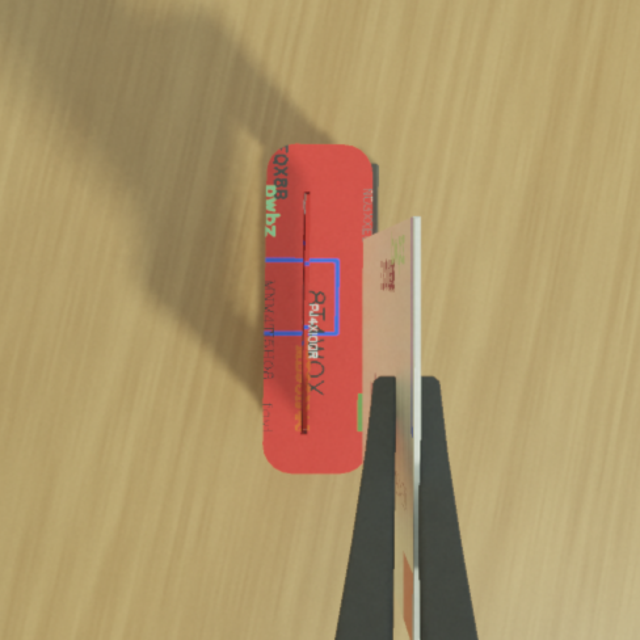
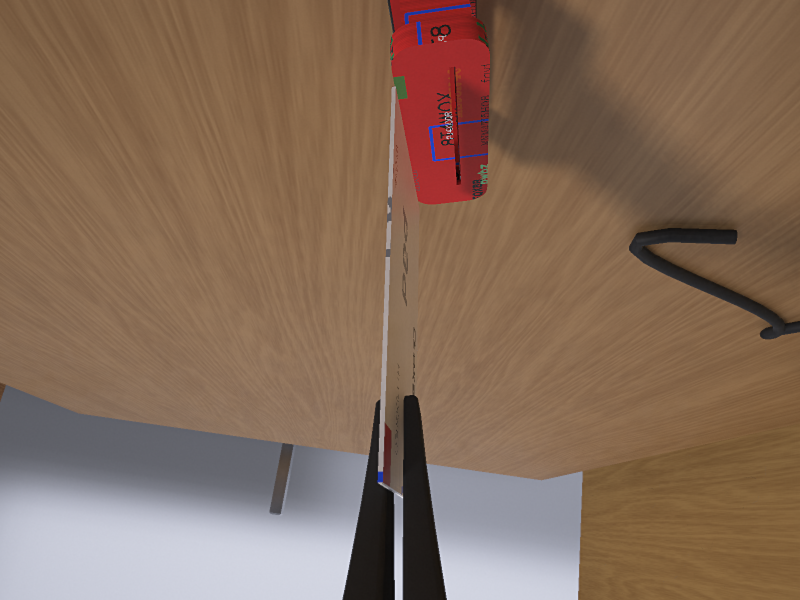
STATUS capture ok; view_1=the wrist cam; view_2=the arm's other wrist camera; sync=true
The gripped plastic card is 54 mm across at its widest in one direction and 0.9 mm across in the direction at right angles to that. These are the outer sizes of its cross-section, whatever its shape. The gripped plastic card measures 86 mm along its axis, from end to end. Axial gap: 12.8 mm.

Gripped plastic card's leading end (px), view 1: (364, 366)
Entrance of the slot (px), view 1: (305, 312)
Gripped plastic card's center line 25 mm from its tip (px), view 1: (374, 379)
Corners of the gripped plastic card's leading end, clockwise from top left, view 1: (362, 245), (367, 245), (366, 488), (362, 488)
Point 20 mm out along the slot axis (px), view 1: (298, 314)
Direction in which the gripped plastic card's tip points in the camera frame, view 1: [-0.12, 0.03, 0.99]
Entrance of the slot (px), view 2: (456, 134)
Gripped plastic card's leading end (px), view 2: (407, 156)
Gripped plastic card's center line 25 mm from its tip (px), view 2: (405, 241)
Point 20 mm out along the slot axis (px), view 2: (462, 195)
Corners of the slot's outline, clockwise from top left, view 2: (449, 69), (455, 69), (461, 183), (456, 183)
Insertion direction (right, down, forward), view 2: [-0.06, -0.93, 0.35]
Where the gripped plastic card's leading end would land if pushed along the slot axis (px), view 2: (404, 116)
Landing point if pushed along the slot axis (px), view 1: (365, 362)
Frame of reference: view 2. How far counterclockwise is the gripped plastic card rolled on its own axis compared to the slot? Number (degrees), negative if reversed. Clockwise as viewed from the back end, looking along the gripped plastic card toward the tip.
0
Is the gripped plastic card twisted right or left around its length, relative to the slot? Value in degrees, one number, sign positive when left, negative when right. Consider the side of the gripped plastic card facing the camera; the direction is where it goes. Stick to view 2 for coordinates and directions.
0
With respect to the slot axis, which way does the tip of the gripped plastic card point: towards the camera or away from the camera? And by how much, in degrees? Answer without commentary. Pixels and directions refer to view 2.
Away, 1 degree
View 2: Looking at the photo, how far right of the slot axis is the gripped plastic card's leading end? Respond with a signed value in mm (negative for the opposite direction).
-14
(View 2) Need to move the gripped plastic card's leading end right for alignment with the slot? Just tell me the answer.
Yes
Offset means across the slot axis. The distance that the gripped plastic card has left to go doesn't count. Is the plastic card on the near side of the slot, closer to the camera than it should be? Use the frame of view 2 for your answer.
Yes
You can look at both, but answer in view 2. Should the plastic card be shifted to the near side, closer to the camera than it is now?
No
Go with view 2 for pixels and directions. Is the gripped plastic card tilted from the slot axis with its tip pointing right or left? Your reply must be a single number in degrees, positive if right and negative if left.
5
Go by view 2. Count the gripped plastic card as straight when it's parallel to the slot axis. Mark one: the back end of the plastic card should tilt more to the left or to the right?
right
